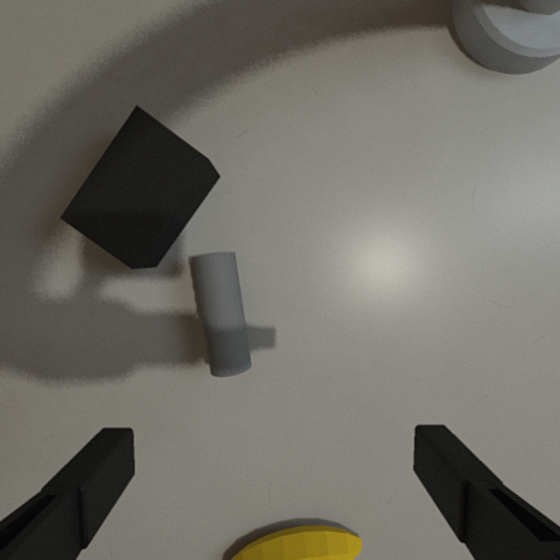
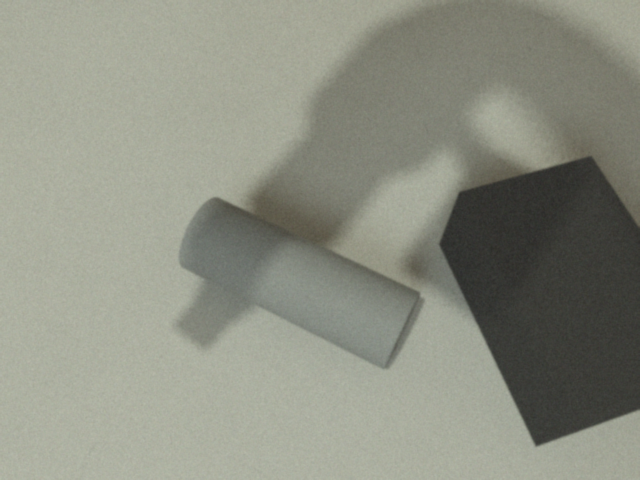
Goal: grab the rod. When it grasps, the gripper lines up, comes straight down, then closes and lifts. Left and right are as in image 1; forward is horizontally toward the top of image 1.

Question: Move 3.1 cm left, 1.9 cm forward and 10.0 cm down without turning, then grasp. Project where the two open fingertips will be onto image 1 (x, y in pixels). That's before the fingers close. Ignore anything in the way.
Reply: [160, 317] and [290, 317]

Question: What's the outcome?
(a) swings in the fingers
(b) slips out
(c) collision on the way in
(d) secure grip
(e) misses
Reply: b

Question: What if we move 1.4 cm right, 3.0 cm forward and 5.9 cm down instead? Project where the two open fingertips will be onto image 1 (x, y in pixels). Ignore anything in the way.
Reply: [220, 311] and [387, 310]

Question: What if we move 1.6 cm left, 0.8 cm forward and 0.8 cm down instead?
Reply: [93, 410] and [351, 408]

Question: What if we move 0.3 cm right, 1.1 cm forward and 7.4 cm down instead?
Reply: [206, 341] and [355, 341]

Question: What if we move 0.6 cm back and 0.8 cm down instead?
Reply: [147, 453] and [401, 450]

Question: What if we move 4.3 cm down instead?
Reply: [182, 386] and [367, 385]

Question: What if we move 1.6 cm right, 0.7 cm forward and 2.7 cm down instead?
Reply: [212, 386] and [422, 385]

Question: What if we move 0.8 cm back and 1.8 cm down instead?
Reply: [160, 438] and [388, 436]
